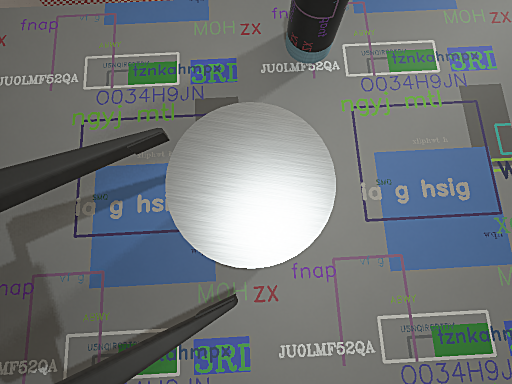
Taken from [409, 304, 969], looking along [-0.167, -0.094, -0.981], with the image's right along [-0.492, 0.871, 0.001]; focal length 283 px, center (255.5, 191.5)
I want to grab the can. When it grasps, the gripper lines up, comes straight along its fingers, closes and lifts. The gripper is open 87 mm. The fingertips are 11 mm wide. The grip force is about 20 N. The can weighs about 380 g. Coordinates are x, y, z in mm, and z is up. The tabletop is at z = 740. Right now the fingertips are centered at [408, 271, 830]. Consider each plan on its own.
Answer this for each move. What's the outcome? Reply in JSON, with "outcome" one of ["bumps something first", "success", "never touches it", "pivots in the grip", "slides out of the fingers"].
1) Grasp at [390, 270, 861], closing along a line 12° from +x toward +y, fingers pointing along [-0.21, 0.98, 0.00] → {"outcome": "never touches it"}
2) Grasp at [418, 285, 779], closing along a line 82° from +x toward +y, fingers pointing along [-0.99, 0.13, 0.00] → {"outcome": "slides out of the fingers"}
